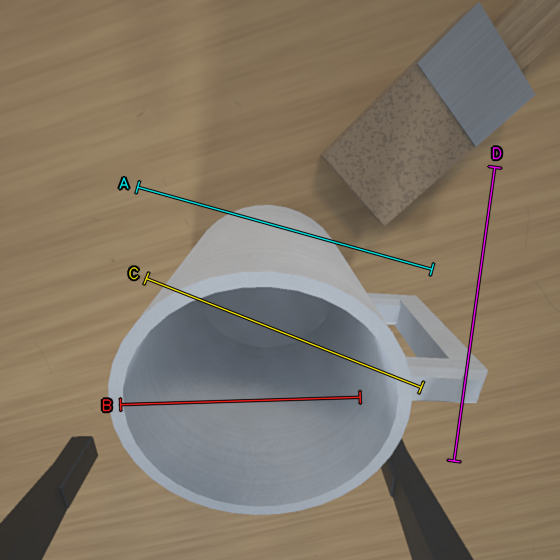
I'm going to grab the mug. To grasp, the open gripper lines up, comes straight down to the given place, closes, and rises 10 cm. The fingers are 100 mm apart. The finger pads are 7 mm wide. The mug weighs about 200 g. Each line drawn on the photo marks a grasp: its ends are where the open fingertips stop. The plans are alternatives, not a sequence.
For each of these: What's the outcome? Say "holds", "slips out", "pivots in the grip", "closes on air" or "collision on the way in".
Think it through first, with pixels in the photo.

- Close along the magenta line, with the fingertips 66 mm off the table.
Open fingertips: [494, 167] and [454, 461]
Way in: clear.
The fingers overlap it by 9 mm from their tips.
Width at the pads: 11 mm
Once gripped, the pads press on it head-on.
Weight: about 200 g
Center of mass: [281, 319], 57 mm horizontally from the middle of where it's gripped
The pads can hold that.
Answer: holds

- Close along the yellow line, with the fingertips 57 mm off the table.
Open fingertips: [146, 278] and [421, 387]
Way in: clear.
The fingers overlap it by 30 mm from their tips.
Width at the pads: 85 mm
Once gripped, the pads press on it head-on.
Weight: about 200 g
Center of mass: [281, 319], 7 mm horizontally from the middle of where it's gripped
The pads can hold that.
Answer: holds
